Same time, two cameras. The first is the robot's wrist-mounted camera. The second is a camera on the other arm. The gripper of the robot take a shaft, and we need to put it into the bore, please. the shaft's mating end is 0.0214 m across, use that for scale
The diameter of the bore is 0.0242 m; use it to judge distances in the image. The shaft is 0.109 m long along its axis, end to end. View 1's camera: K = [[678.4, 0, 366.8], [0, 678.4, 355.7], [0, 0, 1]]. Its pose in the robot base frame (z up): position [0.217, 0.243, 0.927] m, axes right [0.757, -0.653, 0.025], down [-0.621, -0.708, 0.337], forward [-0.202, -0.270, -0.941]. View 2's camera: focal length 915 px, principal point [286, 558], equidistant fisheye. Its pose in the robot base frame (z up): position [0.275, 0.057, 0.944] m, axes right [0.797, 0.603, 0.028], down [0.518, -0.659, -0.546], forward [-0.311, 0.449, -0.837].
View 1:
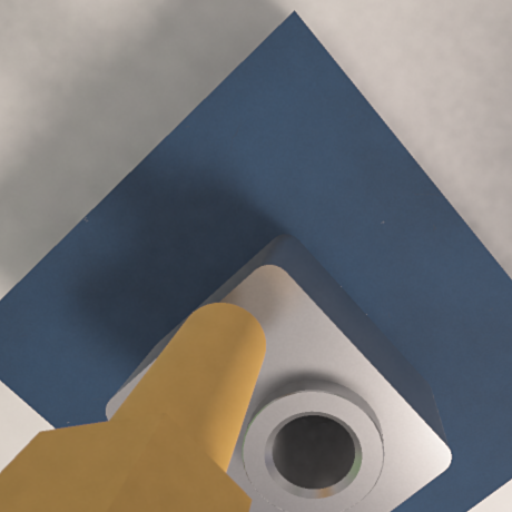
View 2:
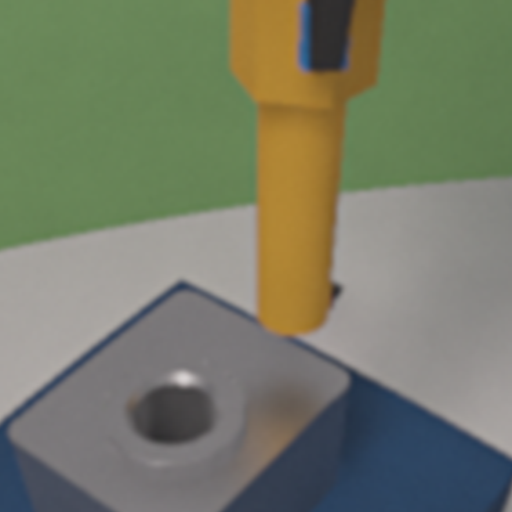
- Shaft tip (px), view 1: [223, 343]
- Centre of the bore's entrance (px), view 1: [313, 456]
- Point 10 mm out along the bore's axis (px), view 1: [311, 473]
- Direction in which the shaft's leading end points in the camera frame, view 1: [-0.03, -0.34, 0.94]
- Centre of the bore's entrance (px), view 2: [174, 408]
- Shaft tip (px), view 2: [292, 311]
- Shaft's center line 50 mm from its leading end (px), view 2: [299, 169]
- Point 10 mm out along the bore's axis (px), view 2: [171, 384]
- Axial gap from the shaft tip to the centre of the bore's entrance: 12 mm
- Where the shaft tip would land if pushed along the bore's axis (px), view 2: [291, 341]
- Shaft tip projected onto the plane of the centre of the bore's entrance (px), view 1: [231, 329]
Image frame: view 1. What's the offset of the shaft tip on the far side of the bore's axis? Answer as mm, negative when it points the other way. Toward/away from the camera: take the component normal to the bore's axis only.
-31
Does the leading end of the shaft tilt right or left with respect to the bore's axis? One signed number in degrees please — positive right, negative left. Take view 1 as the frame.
0
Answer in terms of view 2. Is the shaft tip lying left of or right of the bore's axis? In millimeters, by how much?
Right, 35 mm
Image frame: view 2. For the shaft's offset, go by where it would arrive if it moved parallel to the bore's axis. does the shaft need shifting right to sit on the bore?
no
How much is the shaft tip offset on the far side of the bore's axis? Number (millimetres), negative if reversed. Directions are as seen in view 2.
27
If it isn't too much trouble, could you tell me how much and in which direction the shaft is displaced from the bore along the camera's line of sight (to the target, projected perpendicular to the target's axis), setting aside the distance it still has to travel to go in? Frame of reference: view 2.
27 mm away from the camera
